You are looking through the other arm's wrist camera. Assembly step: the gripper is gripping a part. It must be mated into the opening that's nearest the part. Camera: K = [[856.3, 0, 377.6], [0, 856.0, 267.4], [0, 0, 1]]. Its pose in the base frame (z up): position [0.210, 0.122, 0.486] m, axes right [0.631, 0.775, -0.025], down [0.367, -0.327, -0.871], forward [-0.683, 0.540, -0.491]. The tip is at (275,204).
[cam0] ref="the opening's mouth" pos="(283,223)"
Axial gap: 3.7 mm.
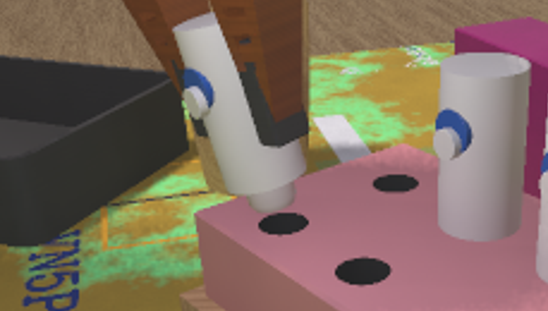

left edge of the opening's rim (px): (258,225)
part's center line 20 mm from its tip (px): (249,123)
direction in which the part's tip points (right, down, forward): [0.23, 0.87, 0.44]
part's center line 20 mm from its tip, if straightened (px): (267,121)
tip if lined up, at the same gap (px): (282,209)
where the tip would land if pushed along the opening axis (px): (276,218)
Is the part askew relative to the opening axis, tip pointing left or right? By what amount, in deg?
11° right
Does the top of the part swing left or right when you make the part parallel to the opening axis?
right
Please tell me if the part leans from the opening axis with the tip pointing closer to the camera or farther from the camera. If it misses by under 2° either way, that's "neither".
closer
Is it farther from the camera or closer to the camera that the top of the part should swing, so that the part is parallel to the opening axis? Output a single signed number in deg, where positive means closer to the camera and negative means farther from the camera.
4
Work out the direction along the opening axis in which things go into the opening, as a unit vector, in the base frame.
[0.00, 0.00, -1.00]
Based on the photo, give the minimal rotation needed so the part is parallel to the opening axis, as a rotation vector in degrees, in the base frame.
[-8, 9, 0]
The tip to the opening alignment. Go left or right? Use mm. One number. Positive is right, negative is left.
1.5
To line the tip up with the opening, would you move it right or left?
right
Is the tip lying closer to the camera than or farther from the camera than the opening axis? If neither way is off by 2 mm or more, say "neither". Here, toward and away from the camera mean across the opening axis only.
farther
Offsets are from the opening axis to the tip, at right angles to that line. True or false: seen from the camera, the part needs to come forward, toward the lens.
True
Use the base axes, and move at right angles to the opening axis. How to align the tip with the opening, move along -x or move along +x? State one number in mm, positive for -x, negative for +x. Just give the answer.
-3.3
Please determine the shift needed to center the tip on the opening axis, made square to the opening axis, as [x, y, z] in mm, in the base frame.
[3.3, -0.2, 0.0]
